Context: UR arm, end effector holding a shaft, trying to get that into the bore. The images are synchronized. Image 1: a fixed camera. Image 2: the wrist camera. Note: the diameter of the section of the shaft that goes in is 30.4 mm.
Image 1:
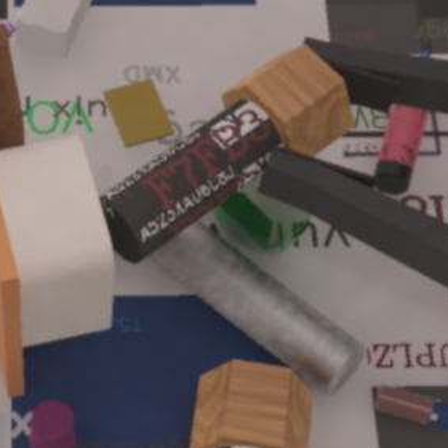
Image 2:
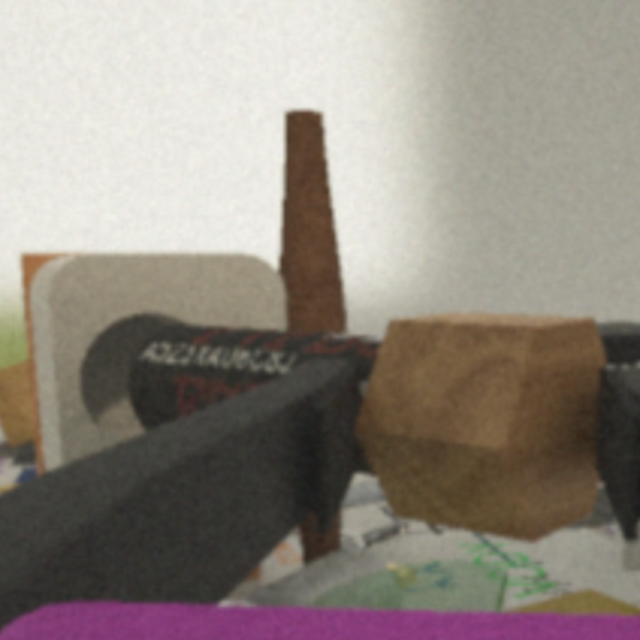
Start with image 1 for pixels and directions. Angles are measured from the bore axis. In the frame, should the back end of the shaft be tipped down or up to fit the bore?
down
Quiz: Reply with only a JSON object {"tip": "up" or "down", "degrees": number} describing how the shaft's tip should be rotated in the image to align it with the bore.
{"tip": "up", "degrees": 21.8}
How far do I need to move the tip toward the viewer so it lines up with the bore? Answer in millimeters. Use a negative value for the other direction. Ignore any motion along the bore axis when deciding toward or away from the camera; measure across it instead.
2.7
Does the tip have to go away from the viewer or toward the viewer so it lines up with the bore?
toward
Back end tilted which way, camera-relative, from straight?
Away from the camera.
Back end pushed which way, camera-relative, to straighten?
Toward the camera.
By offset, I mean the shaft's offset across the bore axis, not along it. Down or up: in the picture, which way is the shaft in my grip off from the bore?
up
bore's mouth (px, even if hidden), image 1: [98, 246]
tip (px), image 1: [116, 231]
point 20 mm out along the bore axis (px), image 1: [147, 235]
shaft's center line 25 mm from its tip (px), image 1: [163, 197]
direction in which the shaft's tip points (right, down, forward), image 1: [-0.77, 0.53, -0.37]
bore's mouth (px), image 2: [151, 380]
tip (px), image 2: [179, 384]
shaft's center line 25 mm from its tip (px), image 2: [249, 392]
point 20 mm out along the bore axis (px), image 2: [171, 388]
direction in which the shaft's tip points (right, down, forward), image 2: [-0.84, -0.09, 0.54]
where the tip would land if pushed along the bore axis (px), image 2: [171, 381]
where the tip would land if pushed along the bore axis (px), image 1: [94, 236]
